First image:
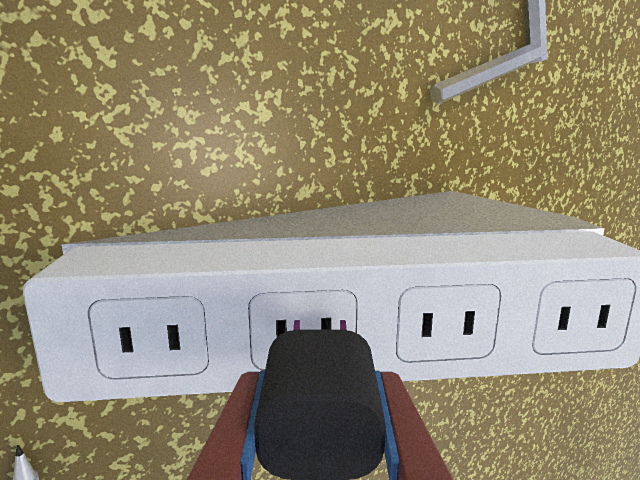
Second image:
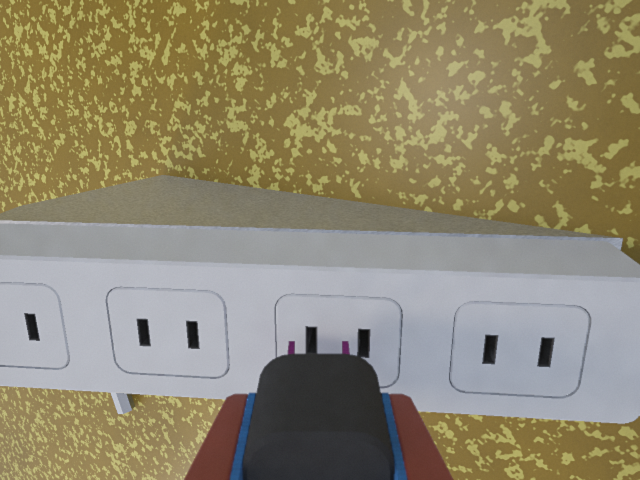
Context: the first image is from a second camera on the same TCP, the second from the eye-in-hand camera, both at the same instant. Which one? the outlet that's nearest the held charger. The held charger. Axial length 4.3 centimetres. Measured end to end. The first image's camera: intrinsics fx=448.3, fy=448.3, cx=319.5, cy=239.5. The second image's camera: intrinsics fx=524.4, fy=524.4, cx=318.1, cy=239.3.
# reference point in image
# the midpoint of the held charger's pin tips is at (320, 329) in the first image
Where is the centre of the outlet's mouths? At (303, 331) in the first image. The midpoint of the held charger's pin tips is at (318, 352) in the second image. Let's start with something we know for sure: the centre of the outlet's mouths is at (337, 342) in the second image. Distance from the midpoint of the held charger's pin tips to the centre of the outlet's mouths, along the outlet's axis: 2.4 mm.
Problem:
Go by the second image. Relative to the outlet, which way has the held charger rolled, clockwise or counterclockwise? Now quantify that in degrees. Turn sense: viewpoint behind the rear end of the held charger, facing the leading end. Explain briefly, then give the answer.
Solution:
Across its leading end, its midline runs from (289, 352) to (348, 352)
Matched to the outlet, that would run from (289, 352) to (348, 352)
So it's rolled about 0°
So: 0°

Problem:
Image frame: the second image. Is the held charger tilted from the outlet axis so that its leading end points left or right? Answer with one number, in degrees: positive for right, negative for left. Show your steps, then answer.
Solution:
Leading end at (318, 352)
30 mm back along its center line: (318, 433)
If it were straight, that would be at (302, 434)
The difference has a component of 15.8 px right
At about 5.39 px/mm, that's 15.8 / 5.39 = 2.9 mm
Its rear end leans asin(2.9 / 30) = 6° that way, so its leading end points left
So: -6

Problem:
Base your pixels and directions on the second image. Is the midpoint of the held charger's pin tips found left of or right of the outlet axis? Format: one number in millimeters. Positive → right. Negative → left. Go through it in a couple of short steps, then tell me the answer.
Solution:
Leading end at (318, 352), outlet at (337, 342)
Gap along the axis ≈ 2.4 mm
Pushed straight in, it lands at (319, 347)
Its miss has a component of 16.9 px left
Scale that way ≈ 4.11 px/mm
Offset = 16.9 / 4.11 = 4.1 mm
So: -4.1

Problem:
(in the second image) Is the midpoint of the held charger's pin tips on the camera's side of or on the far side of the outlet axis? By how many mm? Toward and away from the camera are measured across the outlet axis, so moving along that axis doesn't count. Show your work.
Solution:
The second image: leading end at (318, 352), outlet at (337, 342)
The first image: leading end at (320, 329), outlet at (303, 331)
Let g be the gap along the axis, d the offset away from the second image's camera, and s the offset to the right in the second image
s ≈ -4.1 mm
In the second image it looks 3.0 mm out along the axis: 0.49 g + 0.87 d + 0.03 s = 3.0
In the first image it looks 0.2 mm out along the axis: 0.48 g - 0.85 d - 0.22 s = 0.2
Solving: g = 2.5 mm, d = 2.2 mm
So: 2.2 mm to the far side

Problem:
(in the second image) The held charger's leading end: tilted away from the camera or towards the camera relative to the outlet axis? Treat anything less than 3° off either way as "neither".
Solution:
neither

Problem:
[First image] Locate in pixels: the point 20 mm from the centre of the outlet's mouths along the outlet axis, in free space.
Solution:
(309, 371)

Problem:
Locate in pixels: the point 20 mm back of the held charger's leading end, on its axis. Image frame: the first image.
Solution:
(320, 371)

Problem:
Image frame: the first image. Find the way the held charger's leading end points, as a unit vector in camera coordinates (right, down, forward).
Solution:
[0.00, -0.30, 0.95]

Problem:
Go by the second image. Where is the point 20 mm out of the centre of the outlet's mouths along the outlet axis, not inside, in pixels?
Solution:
(331, 389)

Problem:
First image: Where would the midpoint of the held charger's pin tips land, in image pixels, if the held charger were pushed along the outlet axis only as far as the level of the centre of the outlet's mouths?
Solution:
(319, 325)

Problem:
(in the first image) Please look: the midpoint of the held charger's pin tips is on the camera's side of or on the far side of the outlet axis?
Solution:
Camera's side
